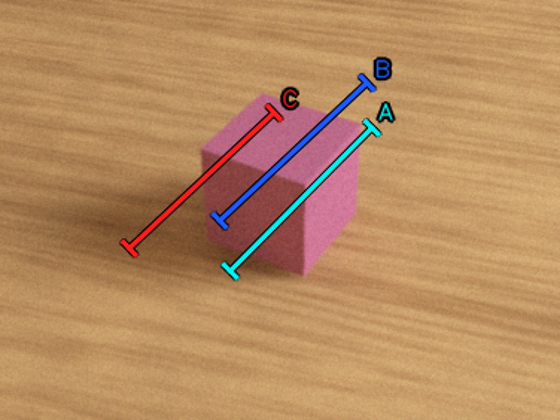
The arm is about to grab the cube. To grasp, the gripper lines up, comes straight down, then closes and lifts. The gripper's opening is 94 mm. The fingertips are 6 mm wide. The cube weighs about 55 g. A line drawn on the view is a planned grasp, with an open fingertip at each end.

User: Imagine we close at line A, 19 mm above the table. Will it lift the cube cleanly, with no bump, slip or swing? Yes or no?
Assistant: Yes
